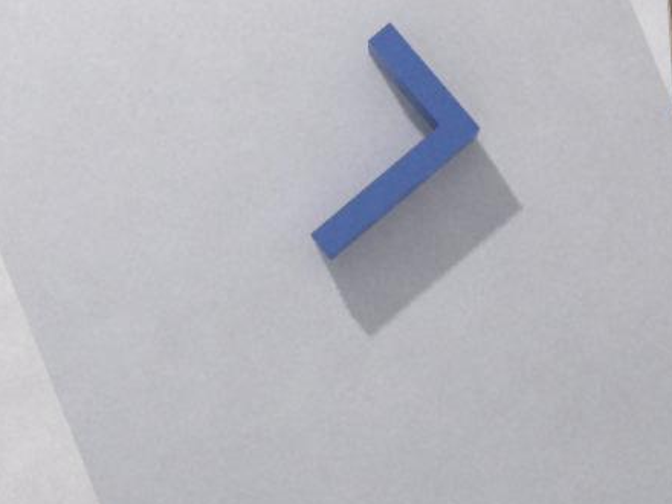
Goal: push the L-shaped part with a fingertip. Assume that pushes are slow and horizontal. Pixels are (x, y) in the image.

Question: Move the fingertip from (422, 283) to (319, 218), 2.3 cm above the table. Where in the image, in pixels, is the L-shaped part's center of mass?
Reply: (402, 147)

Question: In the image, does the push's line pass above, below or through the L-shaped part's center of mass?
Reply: Below it

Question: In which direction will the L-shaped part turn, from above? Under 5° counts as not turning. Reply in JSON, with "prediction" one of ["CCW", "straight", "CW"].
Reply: {"prediction": "CW"}
